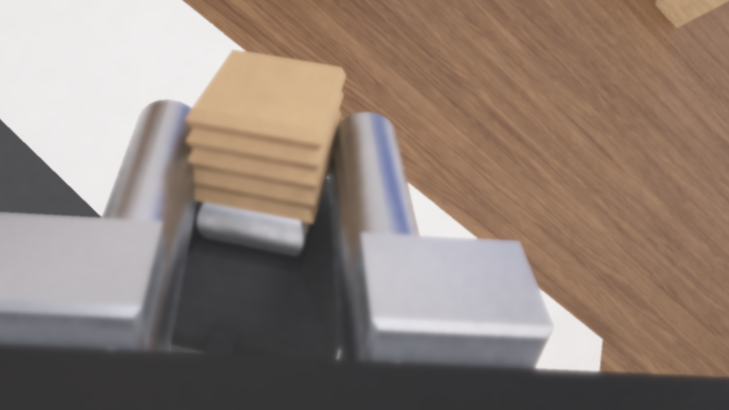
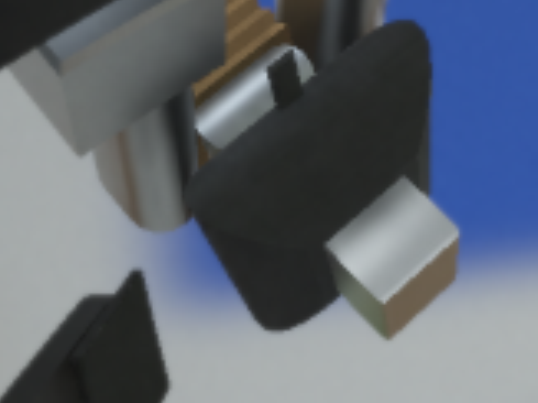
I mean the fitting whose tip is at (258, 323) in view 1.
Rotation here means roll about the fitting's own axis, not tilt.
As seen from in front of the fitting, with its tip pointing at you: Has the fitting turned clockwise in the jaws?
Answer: no
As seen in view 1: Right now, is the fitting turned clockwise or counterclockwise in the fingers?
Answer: clockwise
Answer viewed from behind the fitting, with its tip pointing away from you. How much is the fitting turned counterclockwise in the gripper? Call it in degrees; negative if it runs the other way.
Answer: -12
